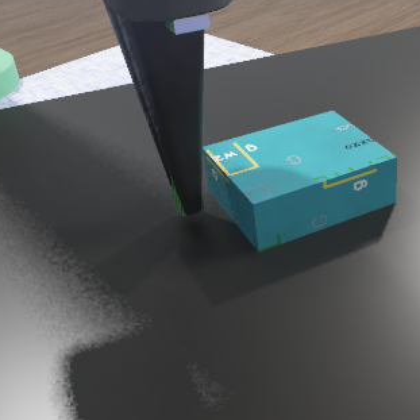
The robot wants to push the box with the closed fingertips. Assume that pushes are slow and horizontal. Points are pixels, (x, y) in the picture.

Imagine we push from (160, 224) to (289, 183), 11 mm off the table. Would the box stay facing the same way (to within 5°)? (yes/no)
yes
